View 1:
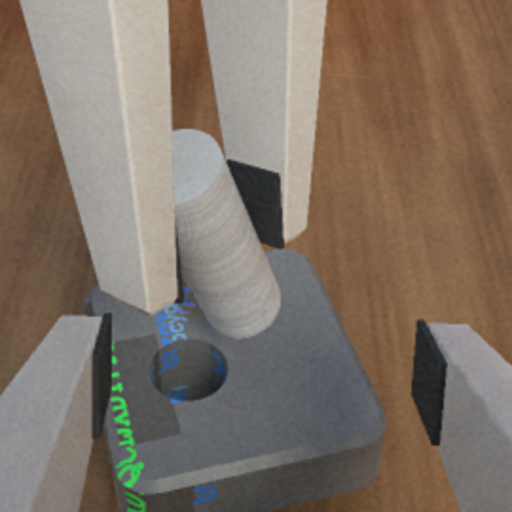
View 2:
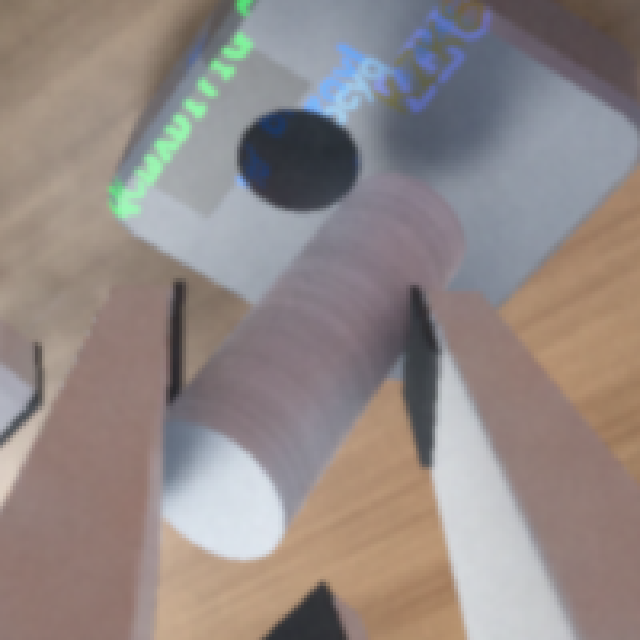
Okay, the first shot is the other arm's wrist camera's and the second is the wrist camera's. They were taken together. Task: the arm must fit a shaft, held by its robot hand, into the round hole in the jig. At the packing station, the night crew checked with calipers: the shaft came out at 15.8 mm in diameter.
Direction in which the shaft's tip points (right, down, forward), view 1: [0.25, 0.62, 0.74]
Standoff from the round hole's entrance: 10.1 mm
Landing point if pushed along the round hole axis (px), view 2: [406, 182]
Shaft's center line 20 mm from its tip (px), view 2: [332, 325]
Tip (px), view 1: [243, 302]

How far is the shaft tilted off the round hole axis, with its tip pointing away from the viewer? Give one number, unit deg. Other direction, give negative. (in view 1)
15
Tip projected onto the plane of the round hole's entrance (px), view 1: [242, 336]
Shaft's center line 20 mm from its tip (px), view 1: [217, 251]
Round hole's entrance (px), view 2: [298, 161]

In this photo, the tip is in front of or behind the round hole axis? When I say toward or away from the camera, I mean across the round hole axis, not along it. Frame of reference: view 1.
Behind

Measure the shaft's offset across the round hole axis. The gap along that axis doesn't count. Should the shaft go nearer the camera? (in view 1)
Yes
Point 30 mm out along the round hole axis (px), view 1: [185, 260]
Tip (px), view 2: [403, 230]

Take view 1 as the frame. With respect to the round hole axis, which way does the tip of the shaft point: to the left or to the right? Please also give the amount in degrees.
Right, 15 degrees

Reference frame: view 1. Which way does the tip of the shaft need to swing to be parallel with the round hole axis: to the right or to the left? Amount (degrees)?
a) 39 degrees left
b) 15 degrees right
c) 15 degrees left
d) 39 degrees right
c
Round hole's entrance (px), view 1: [188, 368]
